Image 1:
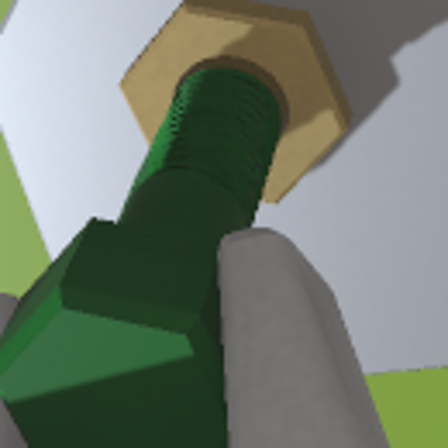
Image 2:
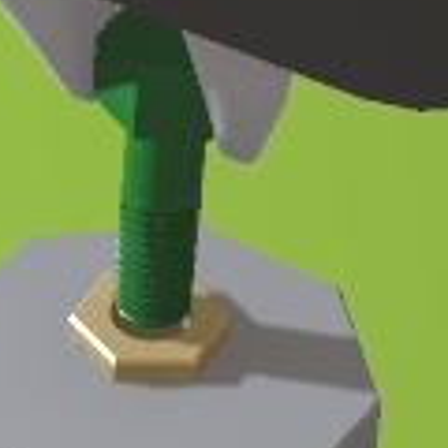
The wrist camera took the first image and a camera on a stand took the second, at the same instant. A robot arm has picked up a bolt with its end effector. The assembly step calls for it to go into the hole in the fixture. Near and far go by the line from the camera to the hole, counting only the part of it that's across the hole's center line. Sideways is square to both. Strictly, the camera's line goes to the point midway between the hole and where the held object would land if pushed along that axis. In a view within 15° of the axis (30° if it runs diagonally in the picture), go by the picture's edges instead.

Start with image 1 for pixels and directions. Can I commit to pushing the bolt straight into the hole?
Yes. It's lined up and straight, so guide it straight in.
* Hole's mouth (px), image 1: (230, 109)
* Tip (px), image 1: (227, 116)
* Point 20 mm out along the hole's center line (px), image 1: (159, 264)
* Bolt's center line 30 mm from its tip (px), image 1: (127, 371)
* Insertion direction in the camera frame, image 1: [0.26, -0.49, 0.83]
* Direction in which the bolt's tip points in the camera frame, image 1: [0.22, -0.48, 0.85]
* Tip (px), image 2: (152, 304)
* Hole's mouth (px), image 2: (151, 313)
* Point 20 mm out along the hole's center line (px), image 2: (156, 153)
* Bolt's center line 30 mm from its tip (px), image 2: (172, 59)
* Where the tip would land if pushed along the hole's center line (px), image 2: (152, 313)
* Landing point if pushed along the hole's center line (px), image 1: (231, 108)
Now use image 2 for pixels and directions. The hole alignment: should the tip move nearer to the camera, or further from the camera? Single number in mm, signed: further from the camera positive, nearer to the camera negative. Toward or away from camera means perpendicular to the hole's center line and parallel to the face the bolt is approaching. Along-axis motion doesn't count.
0.0
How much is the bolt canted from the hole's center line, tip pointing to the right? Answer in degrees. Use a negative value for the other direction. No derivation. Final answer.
-2.1
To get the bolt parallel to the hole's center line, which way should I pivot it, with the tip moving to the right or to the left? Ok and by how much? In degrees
Right, 2.1°
